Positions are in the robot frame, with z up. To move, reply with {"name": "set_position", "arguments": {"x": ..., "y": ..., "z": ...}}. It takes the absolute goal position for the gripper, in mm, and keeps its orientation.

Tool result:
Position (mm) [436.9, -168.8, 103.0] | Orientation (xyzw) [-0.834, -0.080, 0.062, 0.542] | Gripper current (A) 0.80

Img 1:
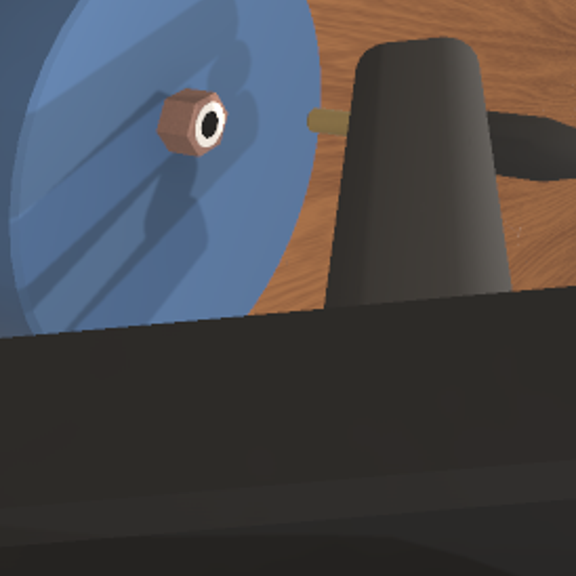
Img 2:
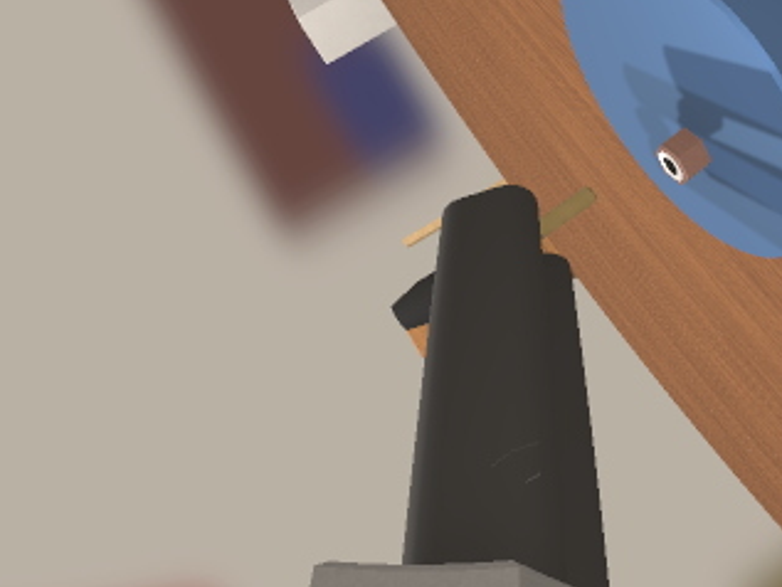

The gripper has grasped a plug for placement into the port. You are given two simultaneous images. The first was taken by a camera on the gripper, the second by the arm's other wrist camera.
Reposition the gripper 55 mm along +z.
{"name": "set_position", "arguments": {"x": 436.9, "y": -168.8, "z": 158.0}}
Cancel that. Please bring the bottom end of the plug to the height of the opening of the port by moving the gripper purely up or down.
{"name": "set_position", "arguments": {"x": 436.9, "y": -168.8, "z": 87.2}}
